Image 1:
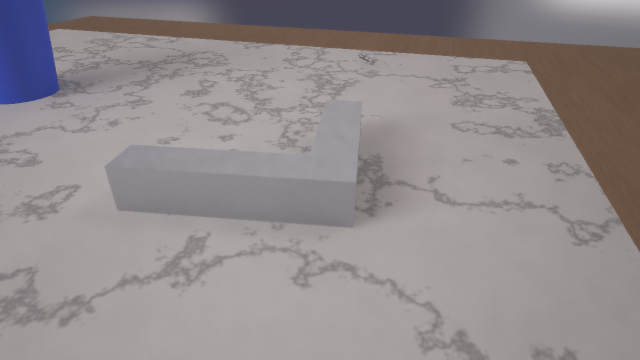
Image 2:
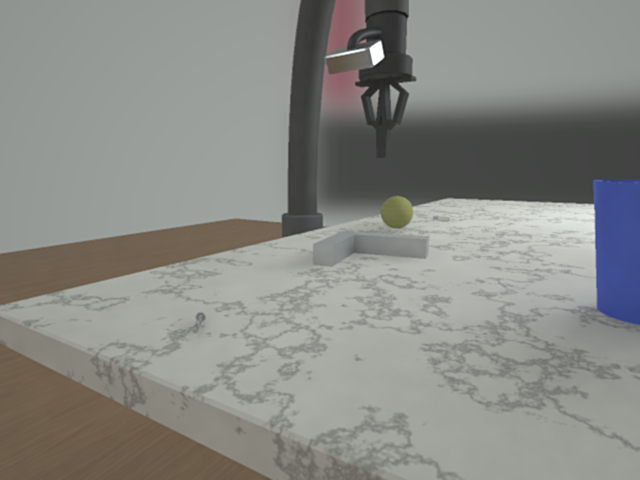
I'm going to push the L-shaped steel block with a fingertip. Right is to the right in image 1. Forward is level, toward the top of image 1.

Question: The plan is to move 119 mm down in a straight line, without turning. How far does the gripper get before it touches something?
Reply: All the way
